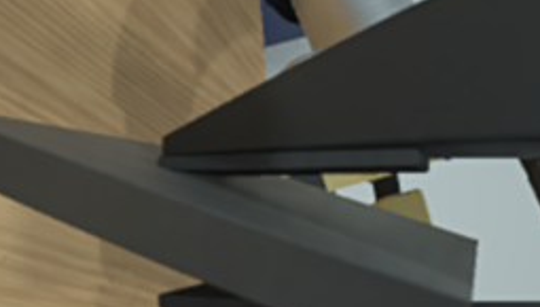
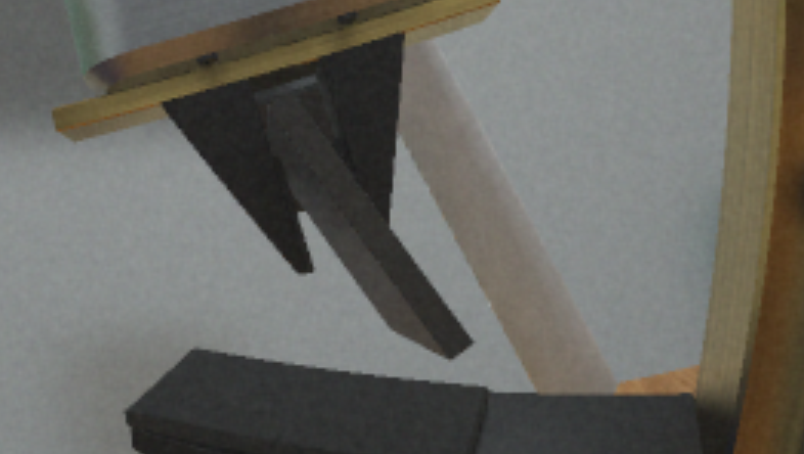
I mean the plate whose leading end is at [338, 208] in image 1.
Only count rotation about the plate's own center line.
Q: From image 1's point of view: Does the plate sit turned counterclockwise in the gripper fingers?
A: no

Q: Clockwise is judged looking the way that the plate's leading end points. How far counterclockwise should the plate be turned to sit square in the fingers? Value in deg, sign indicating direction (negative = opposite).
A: +18

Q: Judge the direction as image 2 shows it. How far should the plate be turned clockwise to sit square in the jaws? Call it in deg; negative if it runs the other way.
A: +18
